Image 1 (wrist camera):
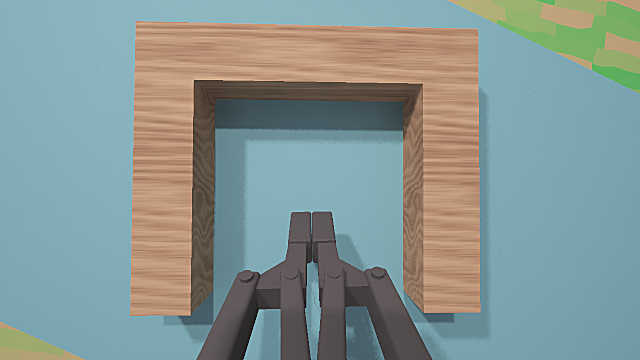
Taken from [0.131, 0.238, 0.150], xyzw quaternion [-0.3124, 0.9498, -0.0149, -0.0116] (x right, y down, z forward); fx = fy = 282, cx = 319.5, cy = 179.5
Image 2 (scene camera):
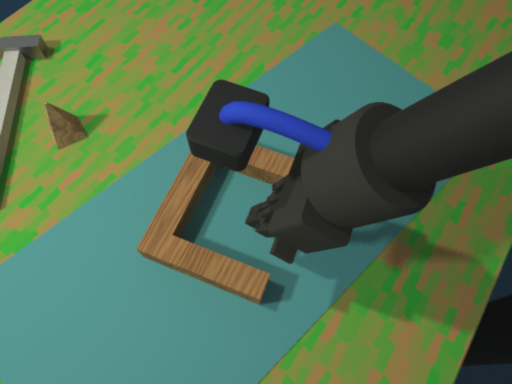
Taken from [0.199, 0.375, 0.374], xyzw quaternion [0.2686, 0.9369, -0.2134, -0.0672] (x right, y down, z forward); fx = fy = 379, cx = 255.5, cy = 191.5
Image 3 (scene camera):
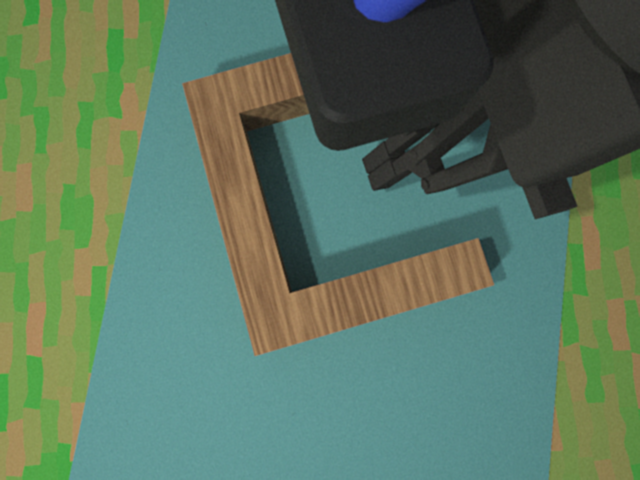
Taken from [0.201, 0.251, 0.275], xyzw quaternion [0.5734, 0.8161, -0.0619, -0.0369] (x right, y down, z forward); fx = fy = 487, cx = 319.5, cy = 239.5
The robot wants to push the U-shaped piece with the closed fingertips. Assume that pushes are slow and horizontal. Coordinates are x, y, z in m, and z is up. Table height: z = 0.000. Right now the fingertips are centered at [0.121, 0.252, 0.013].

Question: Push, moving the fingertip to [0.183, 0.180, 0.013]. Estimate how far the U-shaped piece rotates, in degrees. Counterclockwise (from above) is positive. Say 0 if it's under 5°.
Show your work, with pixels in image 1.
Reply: The push goes from [311, 222] to [296, 27].
In image 1, it goes mostly up.
The center of mass is at [309, 140].
The push's line passes through the center of mass.
Pushing up, through the center of mass, slides it with almost no turn.
Answer: 0

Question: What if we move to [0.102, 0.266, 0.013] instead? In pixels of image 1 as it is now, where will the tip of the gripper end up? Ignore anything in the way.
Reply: [326, 268]

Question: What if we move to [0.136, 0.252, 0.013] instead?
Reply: [285, 202]

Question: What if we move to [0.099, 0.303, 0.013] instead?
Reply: [284, 335]
